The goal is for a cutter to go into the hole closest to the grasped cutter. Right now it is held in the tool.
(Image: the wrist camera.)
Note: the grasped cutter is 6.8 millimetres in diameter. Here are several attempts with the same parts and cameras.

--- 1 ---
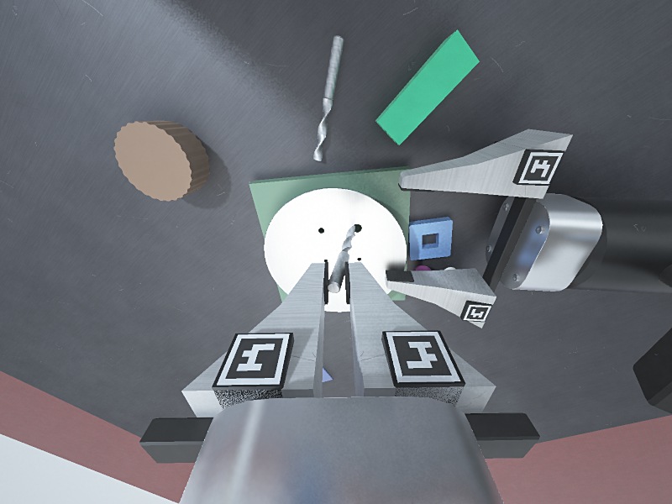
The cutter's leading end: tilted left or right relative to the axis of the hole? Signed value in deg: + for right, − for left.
7

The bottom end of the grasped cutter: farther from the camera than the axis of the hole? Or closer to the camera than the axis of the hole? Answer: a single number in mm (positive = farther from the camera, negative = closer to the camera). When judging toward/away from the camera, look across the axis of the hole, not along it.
1
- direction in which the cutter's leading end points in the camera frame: [0.19, -0.48, 0.86]

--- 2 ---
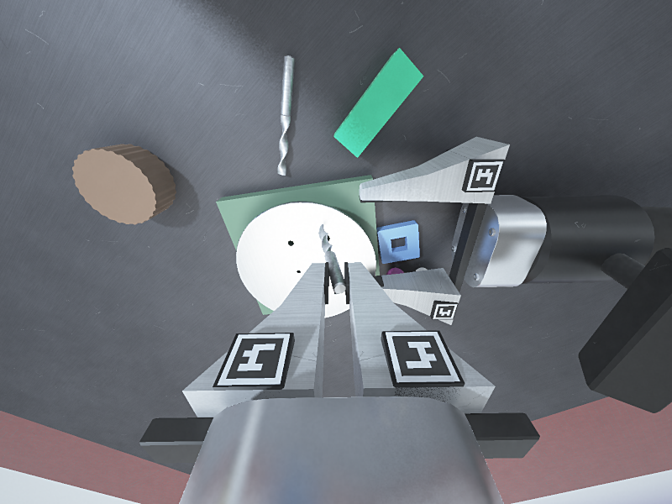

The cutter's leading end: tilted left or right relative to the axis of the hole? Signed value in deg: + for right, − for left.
-10

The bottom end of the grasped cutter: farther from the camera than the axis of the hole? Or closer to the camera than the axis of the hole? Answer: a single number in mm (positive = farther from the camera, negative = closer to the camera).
-8
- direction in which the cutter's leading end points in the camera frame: [-0.18, -0.50, 0.85]

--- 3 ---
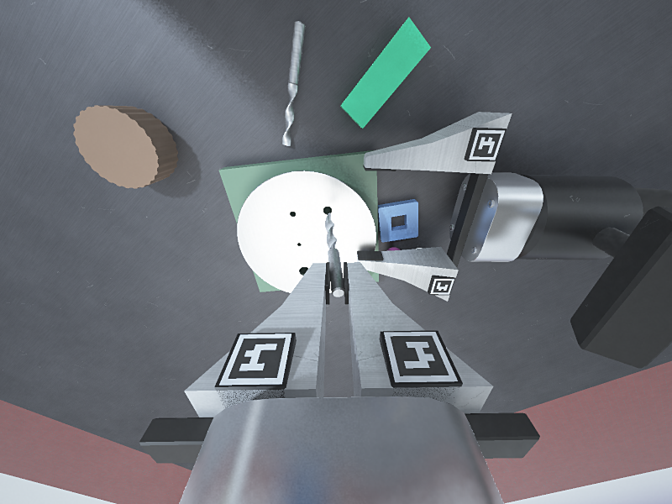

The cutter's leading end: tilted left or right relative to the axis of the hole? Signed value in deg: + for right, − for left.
-5
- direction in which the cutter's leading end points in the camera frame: [-0.09, -0.63, 0.77]
